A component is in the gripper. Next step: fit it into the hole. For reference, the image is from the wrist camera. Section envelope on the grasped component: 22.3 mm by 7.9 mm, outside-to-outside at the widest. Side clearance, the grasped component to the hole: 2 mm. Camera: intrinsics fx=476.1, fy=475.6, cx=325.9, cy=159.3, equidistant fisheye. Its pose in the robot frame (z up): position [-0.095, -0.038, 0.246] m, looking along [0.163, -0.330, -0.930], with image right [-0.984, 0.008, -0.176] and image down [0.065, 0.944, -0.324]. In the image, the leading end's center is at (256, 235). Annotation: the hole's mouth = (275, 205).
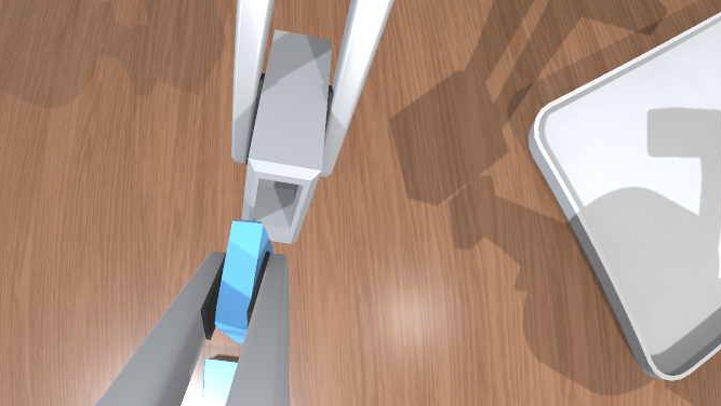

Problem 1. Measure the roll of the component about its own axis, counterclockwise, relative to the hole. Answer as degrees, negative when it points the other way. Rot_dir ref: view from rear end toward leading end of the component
14
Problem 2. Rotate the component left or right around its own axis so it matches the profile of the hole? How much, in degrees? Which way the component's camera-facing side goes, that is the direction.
Right, 14 degrees
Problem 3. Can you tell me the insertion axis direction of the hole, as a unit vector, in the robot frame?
[-0.02, -0.96, -0.28]
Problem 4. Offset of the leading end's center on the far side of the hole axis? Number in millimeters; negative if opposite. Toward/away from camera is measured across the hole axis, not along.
-3
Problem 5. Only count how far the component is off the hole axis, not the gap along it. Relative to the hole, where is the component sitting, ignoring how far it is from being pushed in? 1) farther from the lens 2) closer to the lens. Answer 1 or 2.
2
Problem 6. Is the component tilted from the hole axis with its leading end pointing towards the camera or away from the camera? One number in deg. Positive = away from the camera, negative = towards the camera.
-4
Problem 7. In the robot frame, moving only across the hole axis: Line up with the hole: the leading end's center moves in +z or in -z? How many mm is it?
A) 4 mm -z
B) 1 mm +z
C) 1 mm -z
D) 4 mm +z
A
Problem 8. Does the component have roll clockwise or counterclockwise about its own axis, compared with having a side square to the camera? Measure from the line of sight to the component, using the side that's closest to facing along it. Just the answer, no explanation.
Counterclockwise
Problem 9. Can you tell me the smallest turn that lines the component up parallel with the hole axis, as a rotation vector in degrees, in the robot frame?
[4, -1, 3]
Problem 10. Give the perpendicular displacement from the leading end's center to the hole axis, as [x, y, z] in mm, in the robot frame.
[-2.9, 1.2, -4.0]
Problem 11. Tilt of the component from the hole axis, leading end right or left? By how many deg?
Right, 1 degree
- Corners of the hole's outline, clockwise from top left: (259, 178), (303, 185), (290, 228), (252, 222)
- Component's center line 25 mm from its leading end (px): (241, 326)
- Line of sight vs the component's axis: 70 degrees
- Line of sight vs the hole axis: 61 degrees
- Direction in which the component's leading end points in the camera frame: [0.10, -0.85, 0.51]
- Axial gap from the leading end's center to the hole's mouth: 12 mm
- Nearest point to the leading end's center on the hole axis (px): (270, 242)
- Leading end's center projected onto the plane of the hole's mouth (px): (262, 198)
